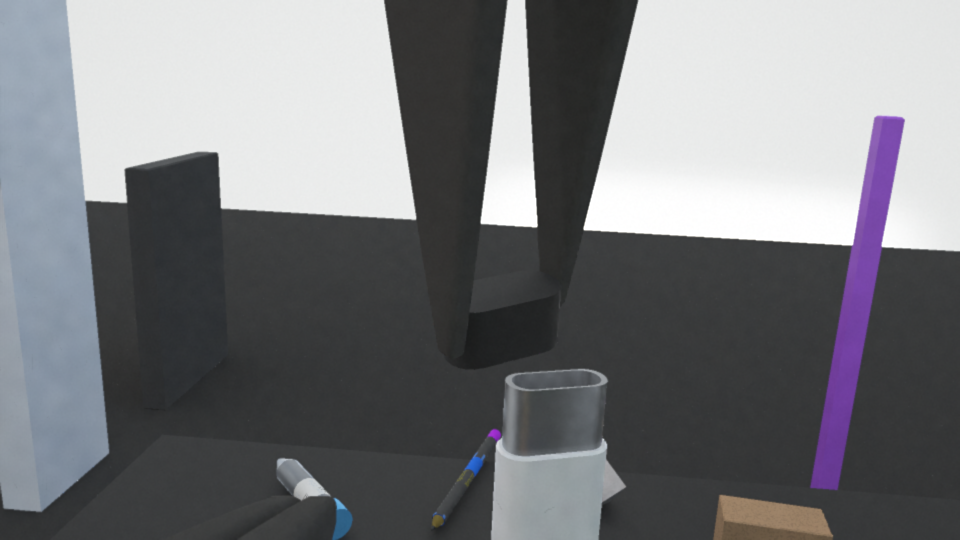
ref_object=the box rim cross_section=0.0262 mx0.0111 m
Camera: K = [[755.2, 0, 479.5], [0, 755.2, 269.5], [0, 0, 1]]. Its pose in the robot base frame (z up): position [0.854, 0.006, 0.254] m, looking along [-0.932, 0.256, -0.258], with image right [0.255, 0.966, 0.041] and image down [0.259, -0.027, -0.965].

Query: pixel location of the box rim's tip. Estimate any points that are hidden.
(556, 379)
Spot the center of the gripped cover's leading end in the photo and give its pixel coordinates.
(500, 345)
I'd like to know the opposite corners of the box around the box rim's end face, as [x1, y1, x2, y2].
[505, 369, 607, 390]
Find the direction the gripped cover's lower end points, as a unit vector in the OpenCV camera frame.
[-0.01, 0.89, 0.45]
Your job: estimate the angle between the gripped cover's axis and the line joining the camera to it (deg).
58
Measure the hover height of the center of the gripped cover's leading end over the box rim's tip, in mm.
8.3
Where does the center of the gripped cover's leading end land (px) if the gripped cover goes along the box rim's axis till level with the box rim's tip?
(498, 377)
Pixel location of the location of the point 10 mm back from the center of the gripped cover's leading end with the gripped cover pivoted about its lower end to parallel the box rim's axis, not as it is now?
(502, 307)
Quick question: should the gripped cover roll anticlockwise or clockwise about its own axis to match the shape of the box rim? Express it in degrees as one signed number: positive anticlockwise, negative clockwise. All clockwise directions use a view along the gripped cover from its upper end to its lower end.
-11
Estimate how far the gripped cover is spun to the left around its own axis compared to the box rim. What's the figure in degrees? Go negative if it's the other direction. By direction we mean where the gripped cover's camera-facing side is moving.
-11
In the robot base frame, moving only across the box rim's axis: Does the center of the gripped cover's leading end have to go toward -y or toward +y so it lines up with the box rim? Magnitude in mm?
14.0 mm +y
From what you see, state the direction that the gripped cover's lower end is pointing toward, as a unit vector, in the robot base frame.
[-0.19, 0.08, -0.98]
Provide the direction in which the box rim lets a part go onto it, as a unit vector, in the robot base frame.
[0.00, 0.00, -1.00]
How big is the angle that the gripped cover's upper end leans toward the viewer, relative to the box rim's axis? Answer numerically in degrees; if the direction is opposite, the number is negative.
12
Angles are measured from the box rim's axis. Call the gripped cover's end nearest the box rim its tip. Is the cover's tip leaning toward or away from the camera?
It's leaning away from the camera.
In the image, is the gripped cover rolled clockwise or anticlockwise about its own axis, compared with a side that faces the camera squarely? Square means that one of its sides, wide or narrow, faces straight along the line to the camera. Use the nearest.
anticlockwise
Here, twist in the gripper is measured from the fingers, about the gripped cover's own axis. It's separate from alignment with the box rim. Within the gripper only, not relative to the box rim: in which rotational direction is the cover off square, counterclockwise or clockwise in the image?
Clockwise
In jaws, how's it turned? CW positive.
+17°
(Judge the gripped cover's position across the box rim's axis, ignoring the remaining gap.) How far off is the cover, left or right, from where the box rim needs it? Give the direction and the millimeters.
14.5 mm left
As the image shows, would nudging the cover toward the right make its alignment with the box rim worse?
No
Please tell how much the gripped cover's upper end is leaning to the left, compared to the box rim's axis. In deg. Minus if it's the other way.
0
